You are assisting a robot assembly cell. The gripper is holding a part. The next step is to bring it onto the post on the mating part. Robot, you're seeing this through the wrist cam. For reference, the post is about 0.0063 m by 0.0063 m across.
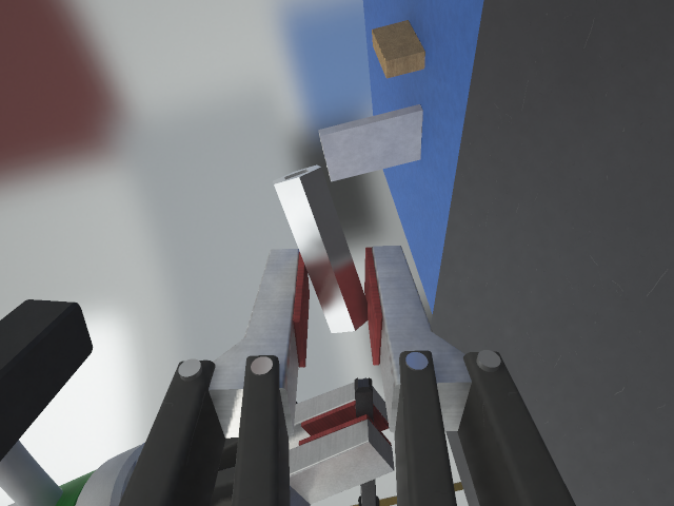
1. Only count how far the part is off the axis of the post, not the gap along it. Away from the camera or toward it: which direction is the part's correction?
Away from the camera.
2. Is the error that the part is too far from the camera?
No
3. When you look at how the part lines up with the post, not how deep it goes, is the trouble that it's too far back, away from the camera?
No
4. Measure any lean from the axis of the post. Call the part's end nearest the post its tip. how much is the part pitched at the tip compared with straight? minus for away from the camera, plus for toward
+7.2°
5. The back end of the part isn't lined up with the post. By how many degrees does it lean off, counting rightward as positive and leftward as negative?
-14.7°
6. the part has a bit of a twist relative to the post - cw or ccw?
ccw
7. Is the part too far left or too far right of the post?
left
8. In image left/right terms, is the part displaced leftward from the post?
Yes
